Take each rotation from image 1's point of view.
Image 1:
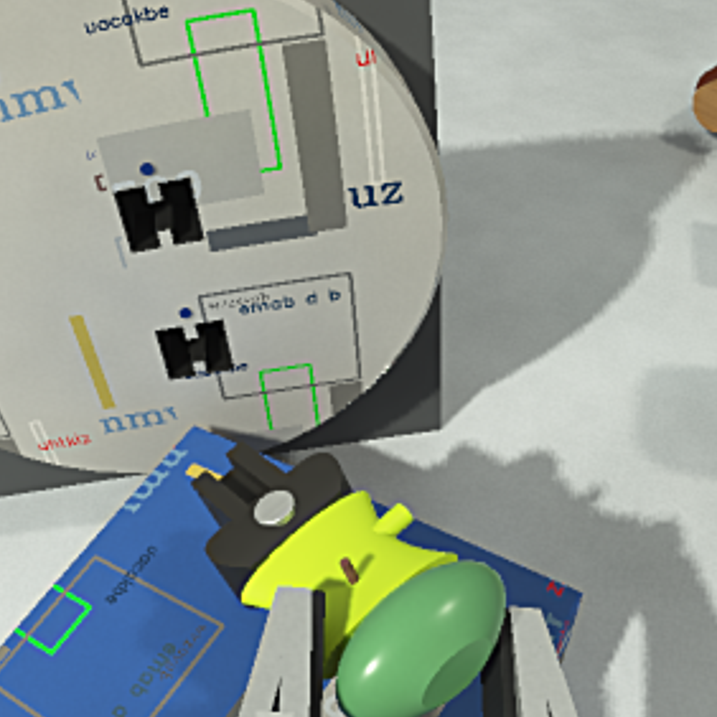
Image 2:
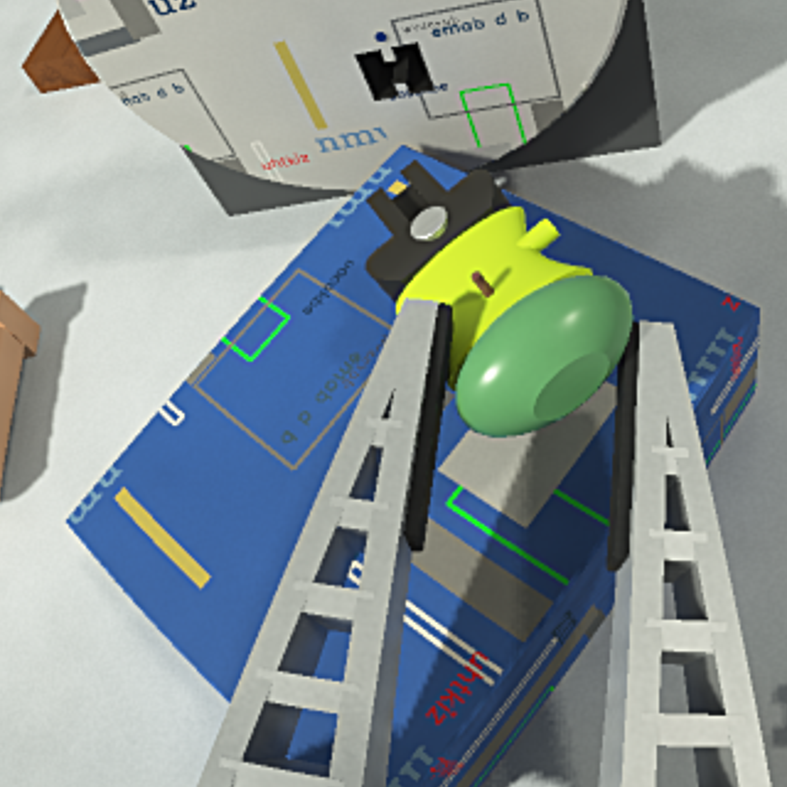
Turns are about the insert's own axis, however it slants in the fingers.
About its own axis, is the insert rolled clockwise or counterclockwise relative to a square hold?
counterclockwise
